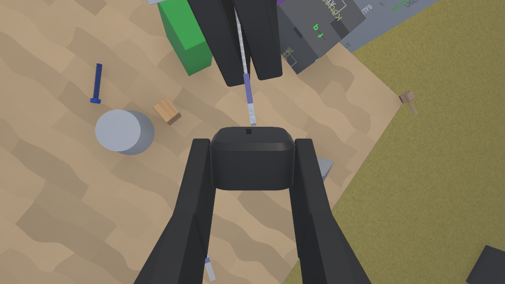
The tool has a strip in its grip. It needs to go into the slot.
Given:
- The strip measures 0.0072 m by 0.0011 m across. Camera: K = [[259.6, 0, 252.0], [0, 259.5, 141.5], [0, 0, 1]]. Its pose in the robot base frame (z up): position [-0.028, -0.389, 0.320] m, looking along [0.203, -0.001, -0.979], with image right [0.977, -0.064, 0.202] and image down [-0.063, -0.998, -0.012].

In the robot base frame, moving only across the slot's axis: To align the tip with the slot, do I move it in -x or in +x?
+x

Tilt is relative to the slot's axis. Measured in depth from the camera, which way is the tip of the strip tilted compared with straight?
Toward the camera

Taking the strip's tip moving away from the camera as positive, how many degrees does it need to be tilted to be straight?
18°

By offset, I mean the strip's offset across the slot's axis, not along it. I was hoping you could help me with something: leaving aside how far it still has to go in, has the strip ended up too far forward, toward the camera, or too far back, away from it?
forward

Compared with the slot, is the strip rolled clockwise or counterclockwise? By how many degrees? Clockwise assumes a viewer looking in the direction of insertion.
0 degrees

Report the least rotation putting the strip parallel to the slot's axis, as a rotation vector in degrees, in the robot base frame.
[19, 1, -4]

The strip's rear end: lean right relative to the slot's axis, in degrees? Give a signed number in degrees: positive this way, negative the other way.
-8

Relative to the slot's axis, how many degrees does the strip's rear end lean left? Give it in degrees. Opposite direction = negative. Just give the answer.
8

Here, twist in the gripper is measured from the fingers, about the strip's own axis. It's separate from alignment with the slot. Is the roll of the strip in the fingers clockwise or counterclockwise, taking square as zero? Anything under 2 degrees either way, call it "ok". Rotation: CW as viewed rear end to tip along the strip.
Counterclockwise

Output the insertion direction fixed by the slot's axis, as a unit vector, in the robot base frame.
[0.00, -0.95, -0.30]
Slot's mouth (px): (248, 130)
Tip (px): (253, 124)
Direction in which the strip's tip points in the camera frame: [0.15, 0.99, -0.01]
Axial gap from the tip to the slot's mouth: 12 mm
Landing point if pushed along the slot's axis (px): (253, 177)
